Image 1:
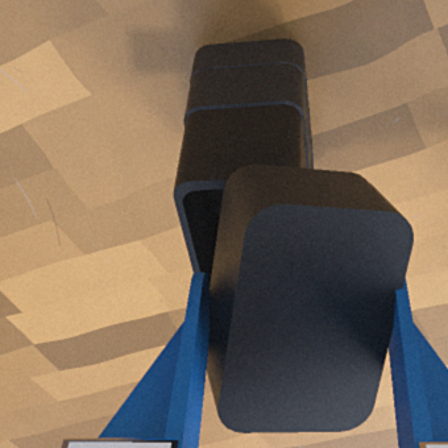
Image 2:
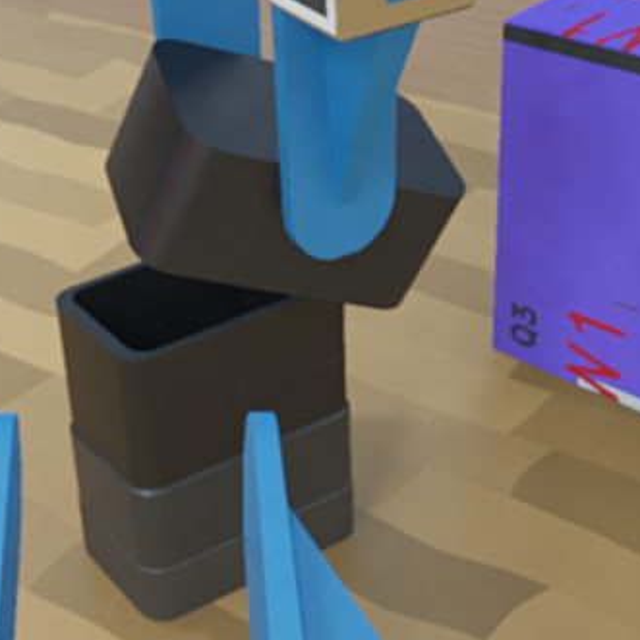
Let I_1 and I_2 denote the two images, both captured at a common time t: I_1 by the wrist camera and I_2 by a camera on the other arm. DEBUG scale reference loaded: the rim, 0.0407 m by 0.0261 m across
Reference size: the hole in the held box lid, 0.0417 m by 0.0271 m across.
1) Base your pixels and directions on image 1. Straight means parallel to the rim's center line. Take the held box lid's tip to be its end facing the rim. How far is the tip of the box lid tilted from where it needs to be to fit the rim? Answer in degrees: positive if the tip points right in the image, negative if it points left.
-13°
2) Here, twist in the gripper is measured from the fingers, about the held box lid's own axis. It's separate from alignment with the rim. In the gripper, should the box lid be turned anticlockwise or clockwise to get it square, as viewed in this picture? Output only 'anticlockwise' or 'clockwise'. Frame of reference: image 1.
anticlockwise
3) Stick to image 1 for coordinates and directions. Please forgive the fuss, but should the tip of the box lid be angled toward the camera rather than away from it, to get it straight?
Yes
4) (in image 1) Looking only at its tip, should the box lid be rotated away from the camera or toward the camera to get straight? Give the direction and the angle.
Toward the camera, 22°
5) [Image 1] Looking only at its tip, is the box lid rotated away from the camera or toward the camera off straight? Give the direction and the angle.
Away from the camera, 22°
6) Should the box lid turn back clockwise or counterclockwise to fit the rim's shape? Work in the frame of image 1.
counterclockwise
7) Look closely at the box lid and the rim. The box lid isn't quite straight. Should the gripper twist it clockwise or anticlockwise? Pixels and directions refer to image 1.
anticlockwise
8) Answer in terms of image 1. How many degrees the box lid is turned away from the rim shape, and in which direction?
17° clockwise
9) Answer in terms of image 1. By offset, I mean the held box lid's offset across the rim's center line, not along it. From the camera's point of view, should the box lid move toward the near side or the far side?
Toward the far side.
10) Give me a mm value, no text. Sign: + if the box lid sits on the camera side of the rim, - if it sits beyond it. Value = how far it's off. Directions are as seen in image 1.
6.1
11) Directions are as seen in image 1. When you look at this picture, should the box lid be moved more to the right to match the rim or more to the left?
left
